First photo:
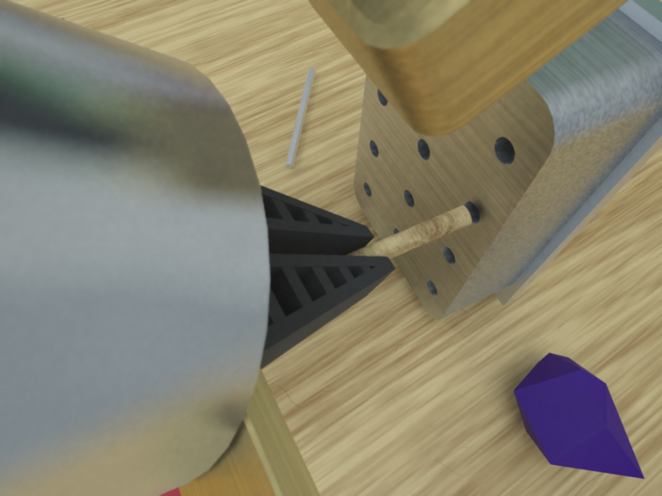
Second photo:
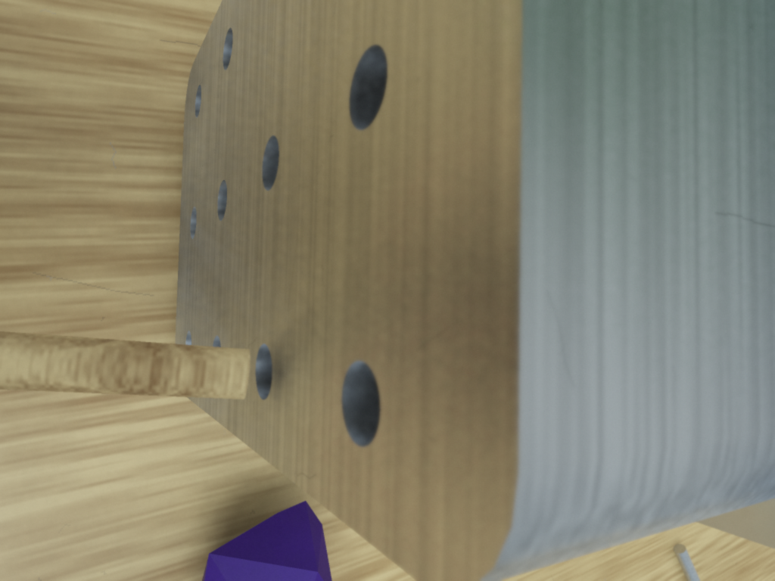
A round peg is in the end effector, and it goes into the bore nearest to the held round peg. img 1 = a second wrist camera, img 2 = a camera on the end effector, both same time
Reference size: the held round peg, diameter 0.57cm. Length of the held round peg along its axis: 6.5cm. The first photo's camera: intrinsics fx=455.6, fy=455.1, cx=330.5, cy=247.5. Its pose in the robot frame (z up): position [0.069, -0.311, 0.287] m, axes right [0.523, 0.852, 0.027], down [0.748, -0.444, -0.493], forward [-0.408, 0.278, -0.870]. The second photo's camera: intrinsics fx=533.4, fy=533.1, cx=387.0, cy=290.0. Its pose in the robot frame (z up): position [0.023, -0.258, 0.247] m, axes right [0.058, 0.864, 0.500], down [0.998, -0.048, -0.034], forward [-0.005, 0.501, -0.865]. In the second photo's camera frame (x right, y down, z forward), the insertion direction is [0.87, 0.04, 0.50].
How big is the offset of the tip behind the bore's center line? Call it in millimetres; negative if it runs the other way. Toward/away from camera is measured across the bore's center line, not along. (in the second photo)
-0.3
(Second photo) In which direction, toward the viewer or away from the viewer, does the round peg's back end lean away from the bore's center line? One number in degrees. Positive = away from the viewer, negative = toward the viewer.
9
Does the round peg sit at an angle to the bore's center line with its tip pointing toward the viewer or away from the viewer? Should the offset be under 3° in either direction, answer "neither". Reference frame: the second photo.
Toward
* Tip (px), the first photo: (466, 215)
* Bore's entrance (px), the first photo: (471, 212)
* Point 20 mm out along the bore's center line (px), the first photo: (409, 239)
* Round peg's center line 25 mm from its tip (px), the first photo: (381, 251)
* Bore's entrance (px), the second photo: (263, 371)
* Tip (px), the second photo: (246, 374)
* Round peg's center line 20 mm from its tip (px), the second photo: (43, 362)
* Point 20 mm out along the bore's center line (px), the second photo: (63, 378)
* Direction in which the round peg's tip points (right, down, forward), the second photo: [0.93, 0.11, 0.34]
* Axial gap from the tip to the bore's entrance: 2.1 mm
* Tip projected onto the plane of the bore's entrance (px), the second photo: (264, 373)
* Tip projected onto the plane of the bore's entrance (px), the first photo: (472, 212)
